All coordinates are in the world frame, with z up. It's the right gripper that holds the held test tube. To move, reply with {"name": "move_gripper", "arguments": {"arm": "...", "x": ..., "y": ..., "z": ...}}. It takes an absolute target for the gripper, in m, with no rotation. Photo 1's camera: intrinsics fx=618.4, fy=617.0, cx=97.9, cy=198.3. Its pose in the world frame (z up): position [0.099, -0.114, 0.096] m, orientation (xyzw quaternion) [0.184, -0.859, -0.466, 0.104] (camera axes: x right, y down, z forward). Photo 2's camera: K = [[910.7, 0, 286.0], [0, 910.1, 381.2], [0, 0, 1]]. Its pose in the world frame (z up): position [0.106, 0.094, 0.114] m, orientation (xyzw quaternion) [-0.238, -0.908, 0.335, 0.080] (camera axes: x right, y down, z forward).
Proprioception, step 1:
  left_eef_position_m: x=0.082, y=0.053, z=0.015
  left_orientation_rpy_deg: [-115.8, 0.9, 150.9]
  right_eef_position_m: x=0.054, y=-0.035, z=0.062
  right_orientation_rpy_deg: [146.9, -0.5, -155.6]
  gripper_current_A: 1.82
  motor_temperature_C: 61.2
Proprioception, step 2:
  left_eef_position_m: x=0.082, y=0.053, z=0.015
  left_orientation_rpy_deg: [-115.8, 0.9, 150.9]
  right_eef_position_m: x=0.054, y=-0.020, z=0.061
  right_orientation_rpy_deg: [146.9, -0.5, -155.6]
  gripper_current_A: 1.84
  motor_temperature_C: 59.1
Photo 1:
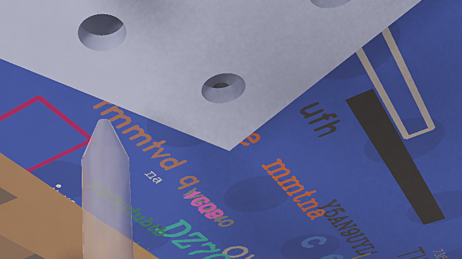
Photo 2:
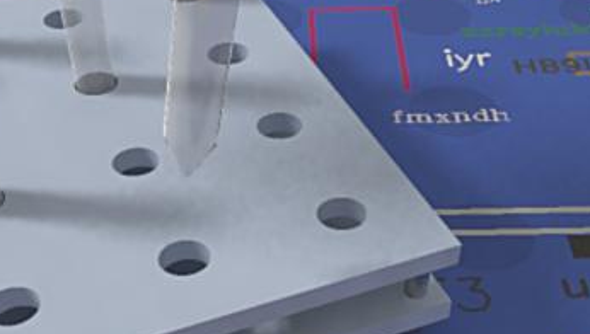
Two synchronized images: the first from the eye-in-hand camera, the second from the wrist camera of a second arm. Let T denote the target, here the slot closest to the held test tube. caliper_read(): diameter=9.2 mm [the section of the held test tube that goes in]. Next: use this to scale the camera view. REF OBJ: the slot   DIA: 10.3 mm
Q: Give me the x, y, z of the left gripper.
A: x=0.082, y=0.053, z=0.015
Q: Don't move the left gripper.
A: {"name": "move_gripper", "arguments": {"arm": "left", "x": 0.082, "y": 0.053, "z": 0.015}}
